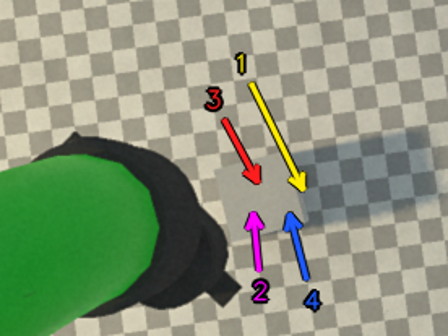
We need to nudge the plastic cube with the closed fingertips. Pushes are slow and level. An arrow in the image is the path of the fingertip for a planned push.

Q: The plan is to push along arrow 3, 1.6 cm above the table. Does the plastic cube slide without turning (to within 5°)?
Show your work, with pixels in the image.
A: The push goes from [224, 120] to [257, 181].
In the image, it goes mostly down.
The center of mass is at [262, 196].
The push's line passes through the center of mass.
Pushing down, through the center of mass, slides it with almost no turn.
Answer: Yes.
